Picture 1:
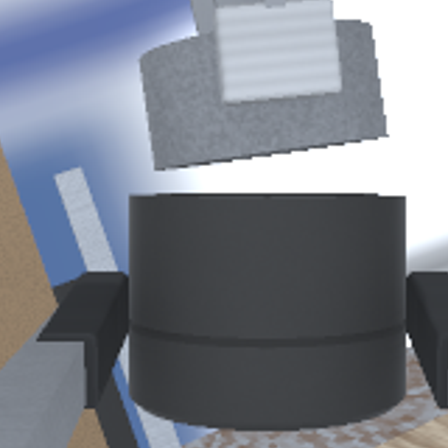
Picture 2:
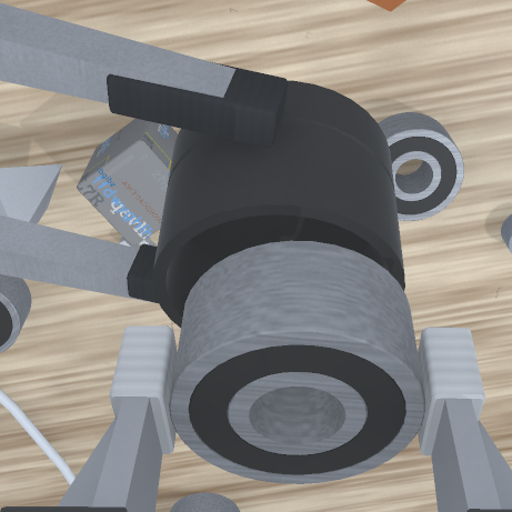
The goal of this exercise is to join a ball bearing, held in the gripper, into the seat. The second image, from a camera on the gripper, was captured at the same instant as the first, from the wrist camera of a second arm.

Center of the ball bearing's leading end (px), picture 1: (271, 154)
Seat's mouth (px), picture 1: (267, 194)
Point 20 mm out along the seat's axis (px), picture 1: (267, 85)
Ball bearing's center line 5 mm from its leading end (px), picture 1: (267, 127)
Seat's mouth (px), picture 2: (279, 291)
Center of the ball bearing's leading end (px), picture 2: (297, 326)
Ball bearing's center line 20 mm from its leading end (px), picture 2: (297, 412)
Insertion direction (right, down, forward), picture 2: [0.00, -0.76, 0.65]
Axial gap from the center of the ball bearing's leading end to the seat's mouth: 7.6 mm
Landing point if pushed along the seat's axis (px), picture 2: (297, 295)
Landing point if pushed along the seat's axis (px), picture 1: (271, 194)
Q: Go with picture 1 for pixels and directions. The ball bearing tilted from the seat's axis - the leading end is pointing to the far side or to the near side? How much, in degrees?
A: Far side, 0.7 deg
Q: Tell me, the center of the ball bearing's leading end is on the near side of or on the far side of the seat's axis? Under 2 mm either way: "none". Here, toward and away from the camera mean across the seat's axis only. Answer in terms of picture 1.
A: Far side
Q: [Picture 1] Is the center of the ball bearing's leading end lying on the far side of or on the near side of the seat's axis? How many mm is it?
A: Far side, 3.7 mm
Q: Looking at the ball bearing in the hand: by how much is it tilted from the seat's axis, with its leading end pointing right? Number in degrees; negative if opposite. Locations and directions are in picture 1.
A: 8.2
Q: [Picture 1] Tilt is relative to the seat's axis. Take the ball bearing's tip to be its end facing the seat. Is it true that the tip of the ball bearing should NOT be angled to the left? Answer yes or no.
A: no
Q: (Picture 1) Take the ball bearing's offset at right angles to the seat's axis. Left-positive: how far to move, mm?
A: 0.8 mm
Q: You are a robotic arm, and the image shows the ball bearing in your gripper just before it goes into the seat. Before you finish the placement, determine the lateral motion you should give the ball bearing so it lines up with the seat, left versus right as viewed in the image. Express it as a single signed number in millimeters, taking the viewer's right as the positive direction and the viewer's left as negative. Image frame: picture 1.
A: -0.8 mm
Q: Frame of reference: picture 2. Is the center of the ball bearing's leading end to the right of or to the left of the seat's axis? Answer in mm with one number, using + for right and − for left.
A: 3.6
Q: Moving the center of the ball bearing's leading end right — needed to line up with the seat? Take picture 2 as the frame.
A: No
